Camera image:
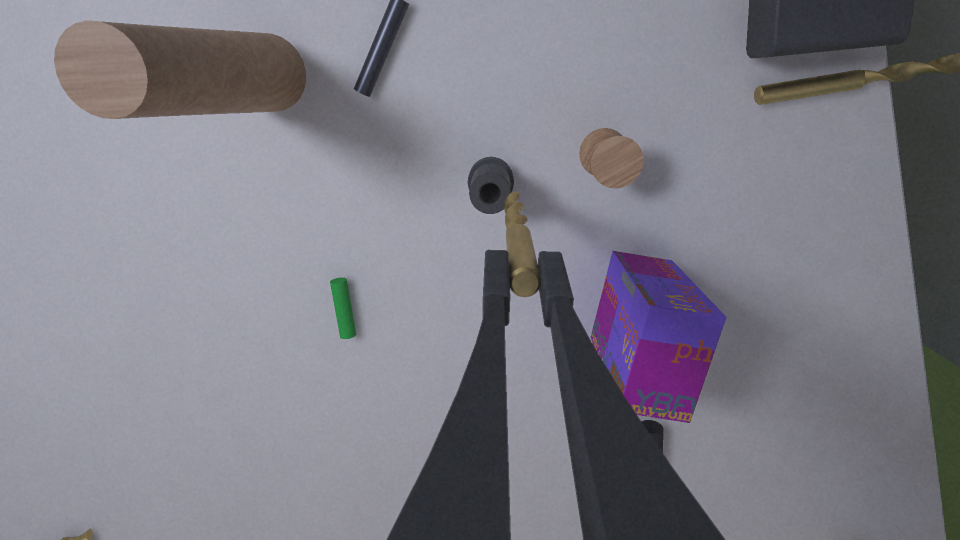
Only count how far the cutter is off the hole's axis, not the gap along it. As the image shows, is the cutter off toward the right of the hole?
Yes

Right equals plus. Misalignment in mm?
10.5 mm

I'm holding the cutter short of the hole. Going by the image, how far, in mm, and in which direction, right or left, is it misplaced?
10.5 mm, right

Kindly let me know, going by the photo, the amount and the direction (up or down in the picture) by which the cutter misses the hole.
Down, 2.8 mm

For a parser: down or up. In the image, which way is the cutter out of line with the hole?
down
